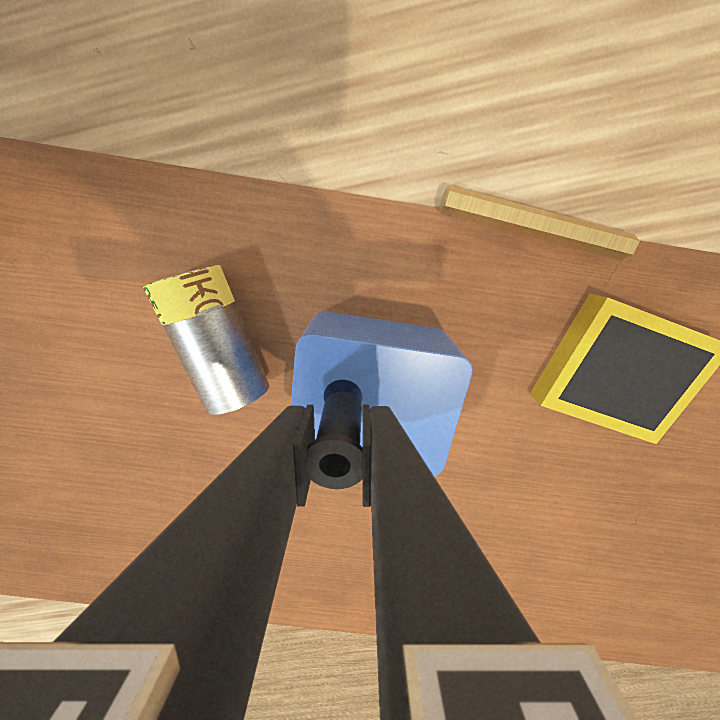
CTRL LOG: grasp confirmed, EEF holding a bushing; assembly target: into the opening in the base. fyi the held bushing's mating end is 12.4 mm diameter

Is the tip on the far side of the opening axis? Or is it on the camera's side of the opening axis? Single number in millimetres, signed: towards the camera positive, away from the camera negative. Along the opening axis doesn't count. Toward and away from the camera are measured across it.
-3
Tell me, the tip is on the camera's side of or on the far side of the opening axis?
Far side
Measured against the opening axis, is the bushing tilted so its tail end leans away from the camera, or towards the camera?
Away
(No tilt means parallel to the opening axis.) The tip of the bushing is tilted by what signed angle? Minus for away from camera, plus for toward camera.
+6°
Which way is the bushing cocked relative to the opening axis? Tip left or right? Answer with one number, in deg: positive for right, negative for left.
0
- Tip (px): (342, 407)
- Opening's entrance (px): (342, 397)
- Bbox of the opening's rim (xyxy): [323, 379, 362, 414]
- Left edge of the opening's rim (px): (323, 394)
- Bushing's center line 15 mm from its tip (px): (338, 438)
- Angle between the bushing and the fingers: 10°
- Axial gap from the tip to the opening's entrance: 2 mm
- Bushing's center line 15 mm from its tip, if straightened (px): (339, 434)
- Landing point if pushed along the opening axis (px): (343, 404)
